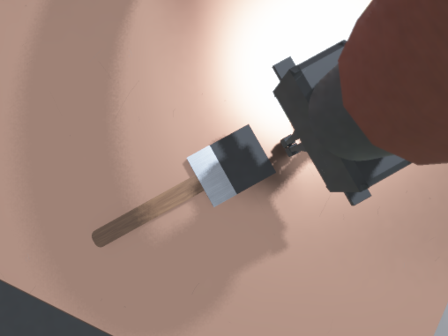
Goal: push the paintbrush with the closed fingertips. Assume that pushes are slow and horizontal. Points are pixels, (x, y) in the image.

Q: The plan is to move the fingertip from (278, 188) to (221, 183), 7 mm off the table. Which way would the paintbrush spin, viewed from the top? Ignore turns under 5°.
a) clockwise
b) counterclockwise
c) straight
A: b
